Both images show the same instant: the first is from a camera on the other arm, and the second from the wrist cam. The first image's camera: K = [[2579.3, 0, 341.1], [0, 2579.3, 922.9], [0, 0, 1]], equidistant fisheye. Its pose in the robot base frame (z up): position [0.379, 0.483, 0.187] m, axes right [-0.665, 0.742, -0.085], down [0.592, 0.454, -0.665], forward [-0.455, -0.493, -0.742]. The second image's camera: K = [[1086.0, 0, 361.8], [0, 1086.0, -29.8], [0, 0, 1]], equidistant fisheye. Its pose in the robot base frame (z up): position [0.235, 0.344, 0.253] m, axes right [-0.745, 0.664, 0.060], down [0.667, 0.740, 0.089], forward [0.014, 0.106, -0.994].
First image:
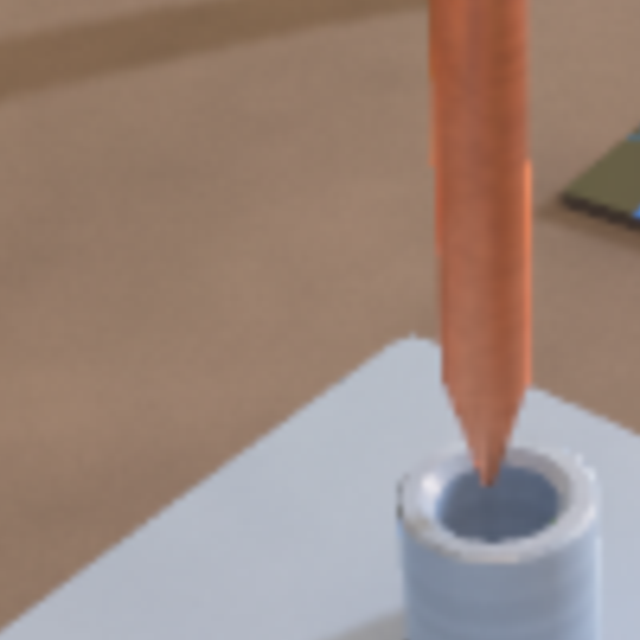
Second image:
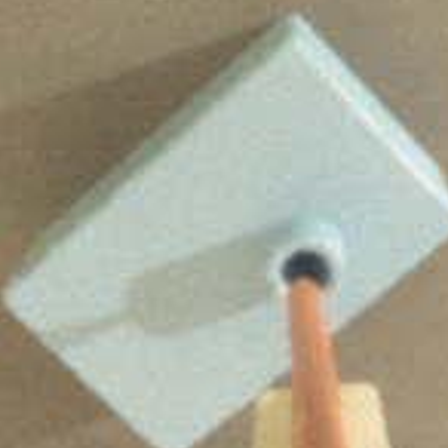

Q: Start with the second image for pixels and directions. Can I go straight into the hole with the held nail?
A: No. Swing the held nail's rear end 2° to the left, pivoting on its tip. Then guide it straight in.
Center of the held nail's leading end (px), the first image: [488, 481]
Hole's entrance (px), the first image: [496, 493]
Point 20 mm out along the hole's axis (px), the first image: [481, 241]
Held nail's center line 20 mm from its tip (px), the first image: [482, 224]
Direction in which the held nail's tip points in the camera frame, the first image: [0.05, 0.68, 0.73]
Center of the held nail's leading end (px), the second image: [301, 278]
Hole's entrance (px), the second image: [304, 275]
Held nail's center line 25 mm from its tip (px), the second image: [308, 338]
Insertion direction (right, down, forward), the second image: [-0.06, -0.09, 0.99]
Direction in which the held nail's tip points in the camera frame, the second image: [-0.10, -0.08, 0.99]
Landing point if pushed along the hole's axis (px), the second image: [301, 276]
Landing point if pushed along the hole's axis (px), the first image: [489, 495]
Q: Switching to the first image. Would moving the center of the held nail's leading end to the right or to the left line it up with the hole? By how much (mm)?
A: Right, 0.5 mm
